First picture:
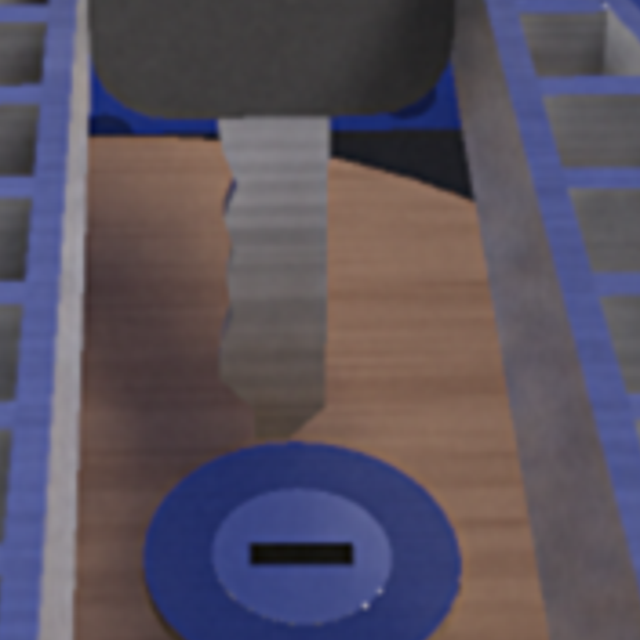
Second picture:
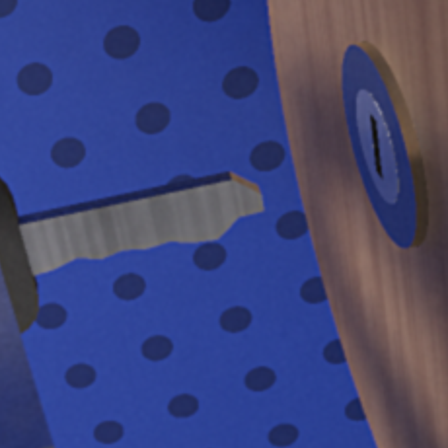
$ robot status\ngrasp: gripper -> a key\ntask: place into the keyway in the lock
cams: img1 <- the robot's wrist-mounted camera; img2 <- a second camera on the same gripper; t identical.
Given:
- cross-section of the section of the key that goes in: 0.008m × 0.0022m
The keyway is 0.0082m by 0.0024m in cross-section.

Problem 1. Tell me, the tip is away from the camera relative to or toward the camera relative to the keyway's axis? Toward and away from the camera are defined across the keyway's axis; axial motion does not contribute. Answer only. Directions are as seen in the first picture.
Toward
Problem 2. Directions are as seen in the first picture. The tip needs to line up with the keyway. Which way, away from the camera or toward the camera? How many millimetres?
Away, 1 mm
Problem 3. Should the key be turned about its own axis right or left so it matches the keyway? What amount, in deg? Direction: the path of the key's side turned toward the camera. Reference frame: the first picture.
0°
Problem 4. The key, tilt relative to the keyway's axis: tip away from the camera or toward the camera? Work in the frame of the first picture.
Toward
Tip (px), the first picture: (271, 430)
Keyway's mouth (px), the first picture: (301, 554)
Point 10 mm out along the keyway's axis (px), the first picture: (303, 460)
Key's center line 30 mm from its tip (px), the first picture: (270, 91)
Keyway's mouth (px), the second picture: (376, 146)
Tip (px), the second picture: (261, 198)
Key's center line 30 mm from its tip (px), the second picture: (16, 249)
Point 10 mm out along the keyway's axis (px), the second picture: (291, 167)
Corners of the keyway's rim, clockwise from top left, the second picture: (369, 111), (376, 121), (383, 180), (376, 171)
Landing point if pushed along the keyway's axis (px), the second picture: (381, 169)
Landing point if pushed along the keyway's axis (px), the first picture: (270, 565)
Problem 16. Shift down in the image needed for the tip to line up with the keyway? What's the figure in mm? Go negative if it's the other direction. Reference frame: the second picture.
-3
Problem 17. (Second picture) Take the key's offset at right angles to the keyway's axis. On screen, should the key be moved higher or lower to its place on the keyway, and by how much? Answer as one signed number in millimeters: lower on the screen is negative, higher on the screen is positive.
+3 mm
